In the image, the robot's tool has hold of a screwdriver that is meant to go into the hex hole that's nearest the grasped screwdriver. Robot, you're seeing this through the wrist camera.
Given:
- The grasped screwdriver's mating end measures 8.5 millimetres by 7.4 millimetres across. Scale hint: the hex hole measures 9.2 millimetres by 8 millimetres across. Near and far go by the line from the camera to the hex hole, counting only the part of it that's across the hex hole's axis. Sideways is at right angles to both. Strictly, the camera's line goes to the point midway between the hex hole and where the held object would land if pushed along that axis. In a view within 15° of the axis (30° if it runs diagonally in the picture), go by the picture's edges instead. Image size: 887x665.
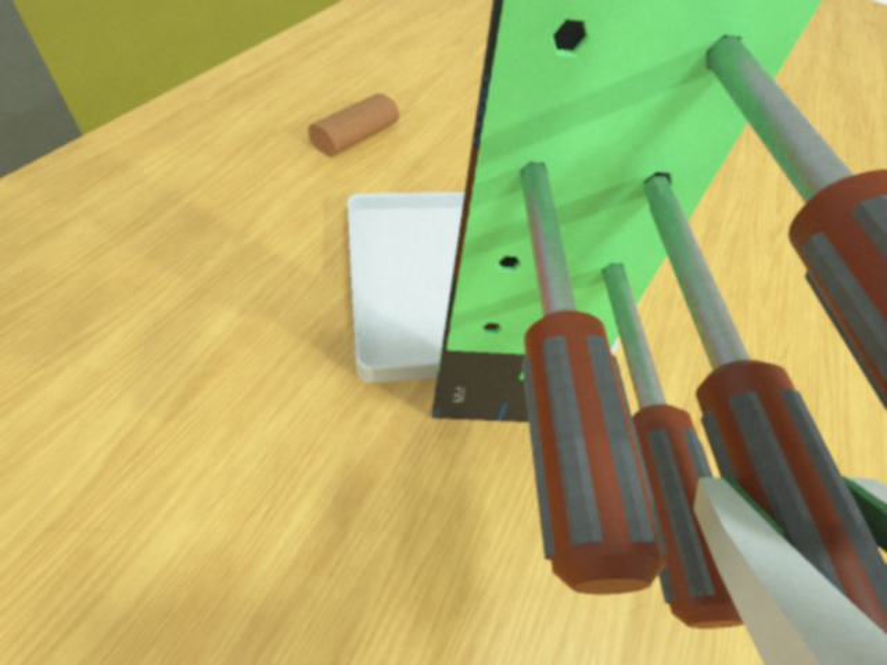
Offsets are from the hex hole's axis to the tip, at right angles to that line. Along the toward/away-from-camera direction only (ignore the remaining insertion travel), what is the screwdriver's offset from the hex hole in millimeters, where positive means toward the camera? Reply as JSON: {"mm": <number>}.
{"mm": 1}
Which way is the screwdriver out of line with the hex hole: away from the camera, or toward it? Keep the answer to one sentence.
It is out of line toward the camera.
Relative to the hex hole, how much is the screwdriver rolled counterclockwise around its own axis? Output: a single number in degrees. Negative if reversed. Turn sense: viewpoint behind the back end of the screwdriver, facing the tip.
5
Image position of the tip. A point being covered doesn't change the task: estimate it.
(655, 185)
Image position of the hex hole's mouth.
(657, 183)
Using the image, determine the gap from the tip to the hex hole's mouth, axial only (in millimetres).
2 mm
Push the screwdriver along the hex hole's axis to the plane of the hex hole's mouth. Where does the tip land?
(653, 182)
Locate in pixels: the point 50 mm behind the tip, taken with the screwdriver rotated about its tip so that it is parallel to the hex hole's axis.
(704, 301)
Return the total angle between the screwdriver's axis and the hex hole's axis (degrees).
0°
